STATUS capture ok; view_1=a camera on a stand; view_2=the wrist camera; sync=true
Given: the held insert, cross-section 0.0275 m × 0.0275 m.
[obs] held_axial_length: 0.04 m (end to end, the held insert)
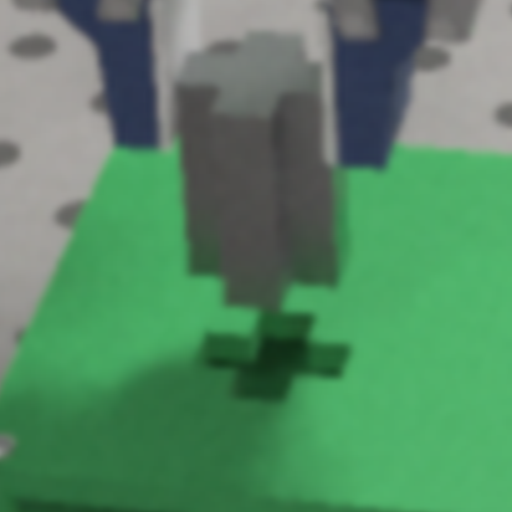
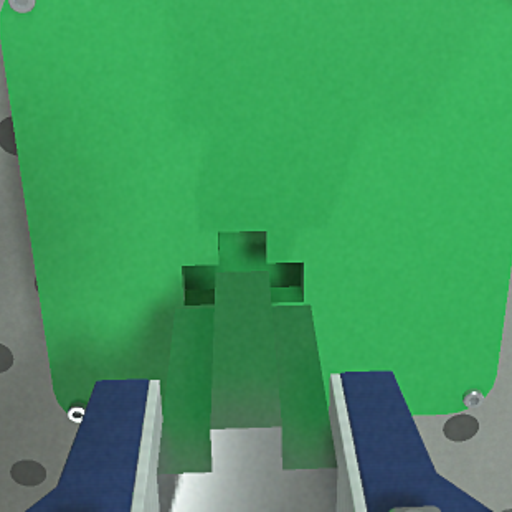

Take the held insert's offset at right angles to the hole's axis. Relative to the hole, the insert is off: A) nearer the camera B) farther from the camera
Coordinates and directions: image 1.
B
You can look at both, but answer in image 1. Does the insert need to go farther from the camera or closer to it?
Closer to the camera, by 2.0 mm.
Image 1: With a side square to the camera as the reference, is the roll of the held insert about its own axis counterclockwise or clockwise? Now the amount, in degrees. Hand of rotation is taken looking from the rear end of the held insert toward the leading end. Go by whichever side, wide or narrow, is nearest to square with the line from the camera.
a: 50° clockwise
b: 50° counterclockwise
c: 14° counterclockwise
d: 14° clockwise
d
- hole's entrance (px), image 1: (272, 355)
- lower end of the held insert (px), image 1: (269, 265)
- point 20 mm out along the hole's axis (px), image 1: (267, 264)
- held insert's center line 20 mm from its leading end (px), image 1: (264, 172)
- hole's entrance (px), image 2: (243, 284)
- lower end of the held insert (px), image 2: (243, 328)
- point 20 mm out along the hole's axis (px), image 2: (245, 341)
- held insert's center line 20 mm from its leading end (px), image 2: (245, 399)
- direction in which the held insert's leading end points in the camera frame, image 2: [-0.03, -0.37, 0.93]
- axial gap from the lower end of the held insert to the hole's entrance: 18.4 mm
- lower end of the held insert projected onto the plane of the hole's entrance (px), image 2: (242, 276)
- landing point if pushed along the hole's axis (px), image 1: (274, 348)
